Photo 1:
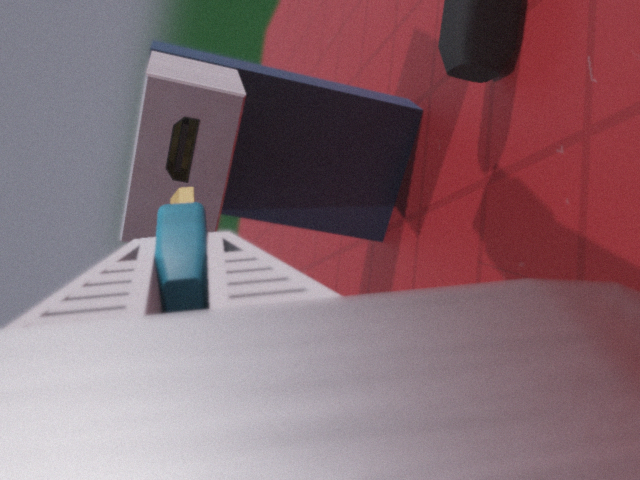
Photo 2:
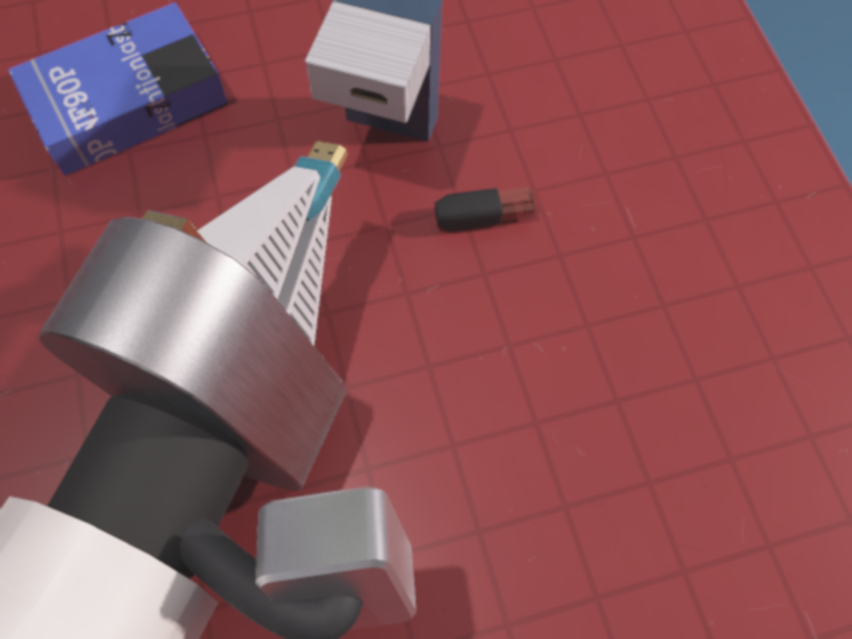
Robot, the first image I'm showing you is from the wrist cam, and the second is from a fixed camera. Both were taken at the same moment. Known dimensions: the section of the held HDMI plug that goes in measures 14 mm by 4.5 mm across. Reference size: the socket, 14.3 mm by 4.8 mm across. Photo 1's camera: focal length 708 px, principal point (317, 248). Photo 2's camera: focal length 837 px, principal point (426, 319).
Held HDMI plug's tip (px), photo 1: (185, 220)
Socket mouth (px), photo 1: (181, 149)
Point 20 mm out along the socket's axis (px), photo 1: (181, 177)
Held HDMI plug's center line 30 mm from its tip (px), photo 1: (185, 303)
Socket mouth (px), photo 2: (368, 95)
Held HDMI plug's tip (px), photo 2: (330, 146)
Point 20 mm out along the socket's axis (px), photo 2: (351, 135)
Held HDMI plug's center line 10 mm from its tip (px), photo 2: (319, 167)
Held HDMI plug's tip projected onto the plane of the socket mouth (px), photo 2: (353, 94)
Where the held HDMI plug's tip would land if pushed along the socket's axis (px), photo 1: (185, 178)

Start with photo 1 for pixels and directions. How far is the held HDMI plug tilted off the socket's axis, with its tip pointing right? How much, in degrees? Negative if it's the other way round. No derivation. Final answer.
0.0

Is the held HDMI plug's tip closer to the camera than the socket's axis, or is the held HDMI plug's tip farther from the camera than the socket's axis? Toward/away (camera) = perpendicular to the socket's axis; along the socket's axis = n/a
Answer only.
Farther

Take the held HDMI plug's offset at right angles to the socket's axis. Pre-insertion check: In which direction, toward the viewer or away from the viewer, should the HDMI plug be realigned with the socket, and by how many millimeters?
Toward the viewer, 6.8 mm

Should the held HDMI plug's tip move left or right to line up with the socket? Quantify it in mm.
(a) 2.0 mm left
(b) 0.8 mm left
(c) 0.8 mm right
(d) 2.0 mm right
b

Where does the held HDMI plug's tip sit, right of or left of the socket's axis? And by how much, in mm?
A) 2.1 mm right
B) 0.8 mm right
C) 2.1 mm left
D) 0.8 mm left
B

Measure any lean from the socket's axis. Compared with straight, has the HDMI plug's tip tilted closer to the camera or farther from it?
Closer to the camera.

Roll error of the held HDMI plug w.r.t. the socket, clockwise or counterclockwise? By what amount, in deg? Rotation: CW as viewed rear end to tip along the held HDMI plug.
Counterclockwise, 15.7°
